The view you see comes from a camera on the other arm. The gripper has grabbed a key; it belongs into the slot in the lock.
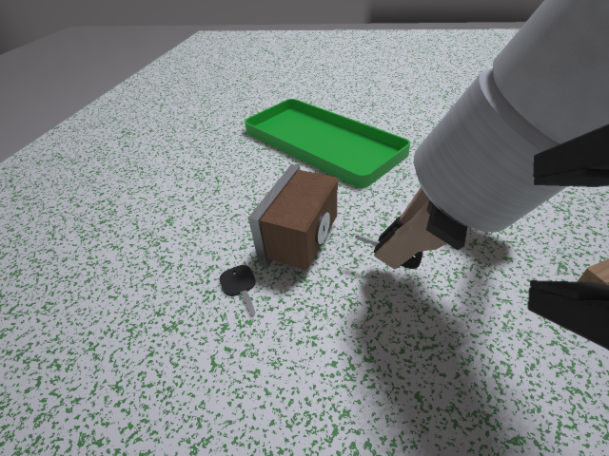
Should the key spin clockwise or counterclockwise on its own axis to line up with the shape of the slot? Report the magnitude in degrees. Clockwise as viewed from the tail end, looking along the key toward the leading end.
Hard to tell from this view: somewhere between 12 degrees clockwise and 51 degrees counterclockwise. I'd look again from closer, or from another side.
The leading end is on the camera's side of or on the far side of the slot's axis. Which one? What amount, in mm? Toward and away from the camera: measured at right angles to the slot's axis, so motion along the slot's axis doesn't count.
Hard to tell from this view: somewhere between 9.0 mm to the camera's side and 4.0 mm to the far side. I'd look again from closer, or from another side.
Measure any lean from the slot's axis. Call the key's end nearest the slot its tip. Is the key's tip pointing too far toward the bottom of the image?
No
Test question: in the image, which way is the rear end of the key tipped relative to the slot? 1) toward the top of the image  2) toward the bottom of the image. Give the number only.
2
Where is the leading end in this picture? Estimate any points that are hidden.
(355, 237)
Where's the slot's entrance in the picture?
(324, 228)
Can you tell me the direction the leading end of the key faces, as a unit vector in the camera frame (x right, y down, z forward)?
[-0.87, -0.29, 0.39]
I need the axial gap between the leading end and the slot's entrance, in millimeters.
27.5 mm
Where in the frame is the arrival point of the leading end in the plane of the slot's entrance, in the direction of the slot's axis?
(323, 229)
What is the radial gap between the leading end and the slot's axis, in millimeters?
0.8 mm
